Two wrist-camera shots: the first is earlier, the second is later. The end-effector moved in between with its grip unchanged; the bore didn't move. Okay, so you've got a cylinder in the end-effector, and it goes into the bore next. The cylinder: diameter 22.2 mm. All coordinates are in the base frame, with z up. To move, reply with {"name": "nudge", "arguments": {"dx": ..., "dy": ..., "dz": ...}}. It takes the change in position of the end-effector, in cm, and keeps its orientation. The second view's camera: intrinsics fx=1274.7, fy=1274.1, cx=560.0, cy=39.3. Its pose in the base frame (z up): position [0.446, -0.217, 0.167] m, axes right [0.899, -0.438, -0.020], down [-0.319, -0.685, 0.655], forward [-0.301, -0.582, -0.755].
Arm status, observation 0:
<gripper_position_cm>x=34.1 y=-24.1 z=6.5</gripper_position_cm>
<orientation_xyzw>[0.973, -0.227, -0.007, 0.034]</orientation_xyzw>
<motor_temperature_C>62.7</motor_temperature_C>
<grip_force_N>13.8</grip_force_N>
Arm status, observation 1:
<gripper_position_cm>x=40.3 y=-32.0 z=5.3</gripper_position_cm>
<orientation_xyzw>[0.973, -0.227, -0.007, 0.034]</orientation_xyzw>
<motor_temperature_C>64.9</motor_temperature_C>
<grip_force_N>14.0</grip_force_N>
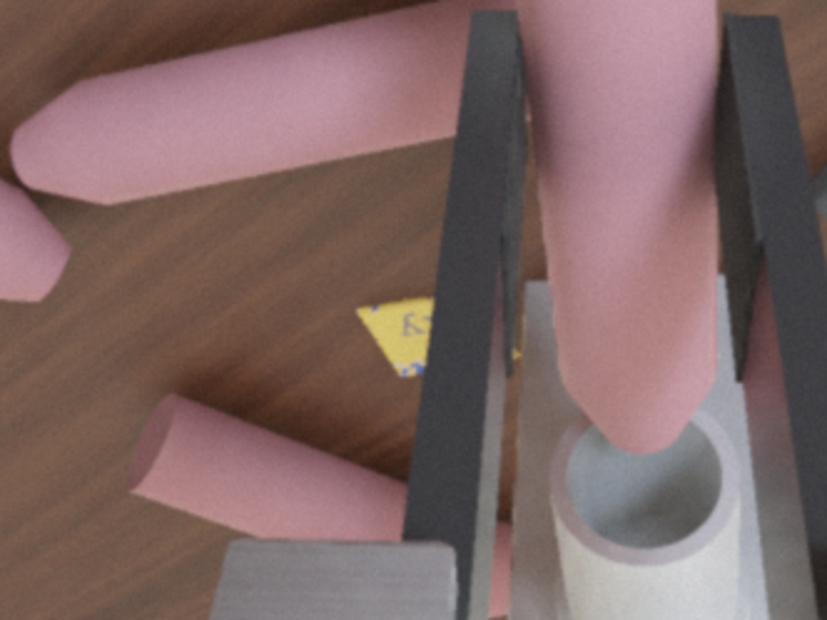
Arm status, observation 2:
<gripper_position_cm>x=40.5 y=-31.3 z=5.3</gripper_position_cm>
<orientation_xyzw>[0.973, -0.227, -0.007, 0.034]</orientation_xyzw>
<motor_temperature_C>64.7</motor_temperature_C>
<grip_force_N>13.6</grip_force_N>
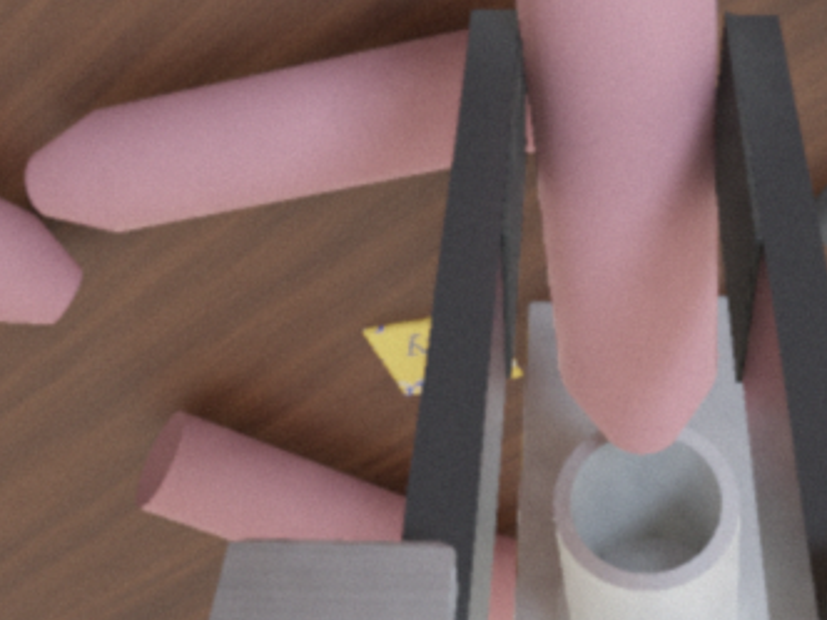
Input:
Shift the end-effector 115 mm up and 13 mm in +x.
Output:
{"name": "nudge", "arguments": {"dx": 1.3, "dy": 0.0, "dz": 11.5}}

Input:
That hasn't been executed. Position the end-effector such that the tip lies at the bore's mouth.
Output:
{"name": "nudge", "arguments": {"dx": -0.4, "dy": -1.0, "dz": 0.7}}

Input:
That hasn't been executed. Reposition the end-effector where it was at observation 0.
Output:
{"name": "nudge", "arguments": {"dx": -6.4, "dy": 7.2, "dz": 1.2}}
